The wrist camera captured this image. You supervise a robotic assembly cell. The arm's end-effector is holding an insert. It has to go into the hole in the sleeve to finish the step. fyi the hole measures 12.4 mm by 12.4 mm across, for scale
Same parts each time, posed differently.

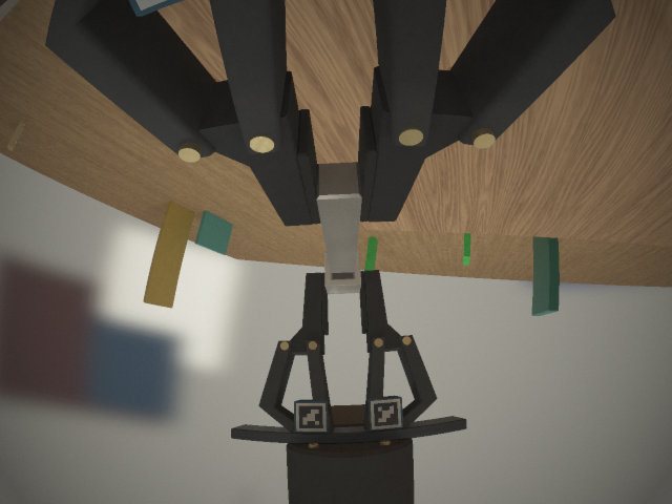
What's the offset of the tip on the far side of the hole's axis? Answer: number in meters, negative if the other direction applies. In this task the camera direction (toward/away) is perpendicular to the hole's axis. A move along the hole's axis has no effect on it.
0.0000
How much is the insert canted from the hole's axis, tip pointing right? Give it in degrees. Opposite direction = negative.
0
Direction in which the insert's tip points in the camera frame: [0.03, 0.34, 0.94]
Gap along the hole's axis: 0.0110 m

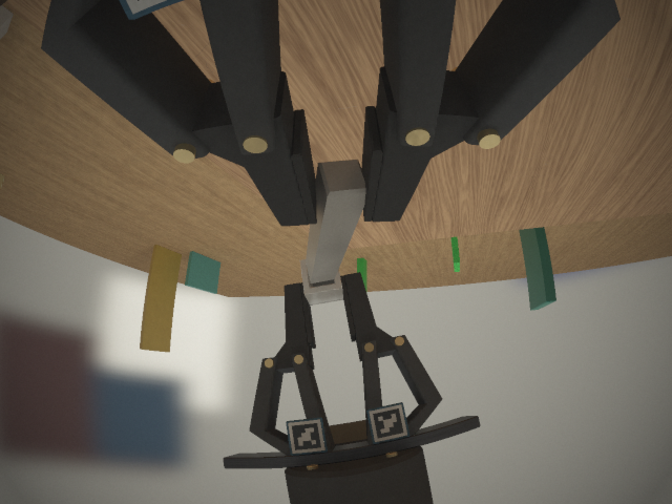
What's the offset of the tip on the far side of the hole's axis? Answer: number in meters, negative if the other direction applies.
0.0000
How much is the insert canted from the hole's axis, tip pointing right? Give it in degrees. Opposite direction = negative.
-10
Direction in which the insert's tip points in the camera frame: [-0.14, 0.41, 0.90]
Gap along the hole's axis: 0.0041 m

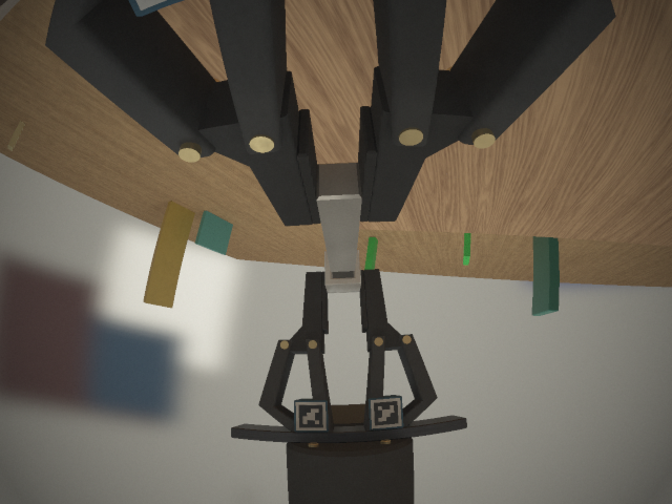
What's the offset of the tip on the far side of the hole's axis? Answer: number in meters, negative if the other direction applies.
0.0001
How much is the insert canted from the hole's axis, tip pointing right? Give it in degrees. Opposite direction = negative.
0
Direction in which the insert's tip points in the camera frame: [0.03, 0.33, 0.94]
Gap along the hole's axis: 0.0107 m

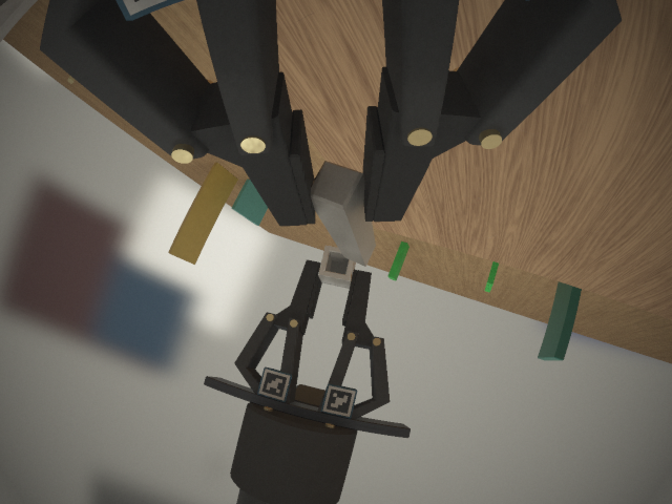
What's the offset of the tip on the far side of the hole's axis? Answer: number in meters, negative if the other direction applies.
-0.0031
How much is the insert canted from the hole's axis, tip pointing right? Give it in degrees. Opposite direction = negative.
7
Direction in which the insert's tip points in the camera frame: [0.18, 0.25, 0.95]
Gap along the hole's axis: 0.0262 m

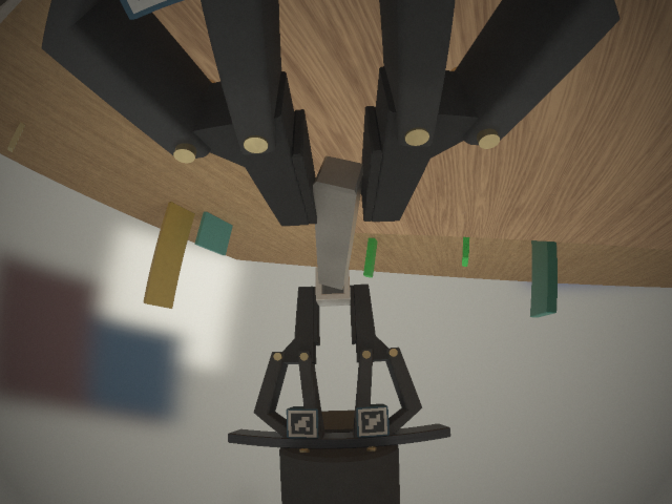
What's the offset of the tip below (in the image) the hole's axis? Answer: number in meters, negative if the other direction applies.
0.0019
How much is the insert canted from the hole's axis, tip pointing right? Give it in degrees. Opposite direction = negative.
-4
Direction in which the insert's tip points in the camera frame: [-0.03, 0.46, 0.89]
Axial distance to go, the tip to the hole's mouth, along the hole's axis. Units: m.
Can't tell exactly from nearly end-on: roughly 0.0170 to 0.0350 m. A side view would settle it.

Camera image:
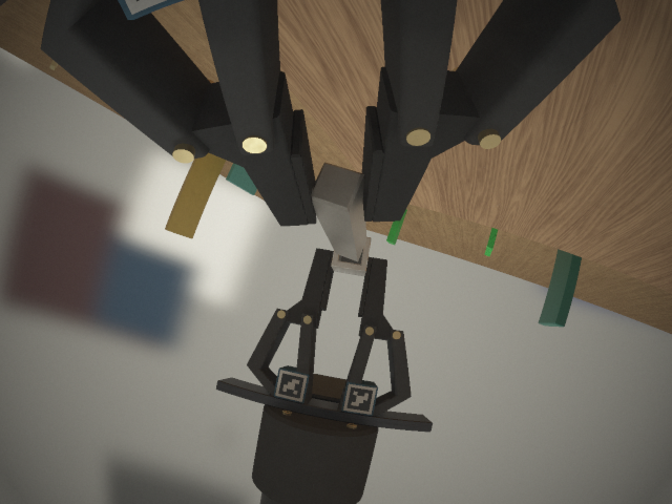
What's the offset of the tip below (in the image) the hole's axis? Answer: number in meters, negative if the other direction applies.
0.0001
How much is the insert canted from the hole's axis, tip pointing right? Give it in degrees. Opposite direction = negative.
3
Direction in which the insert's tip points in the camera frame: [0.11, 0.21, 0.97]
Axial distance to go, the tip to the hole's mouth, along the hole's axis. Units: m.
Can't tell exactly from nearly end-on: roughly 0.0080 to 0.0250 m. A side view would settle it.
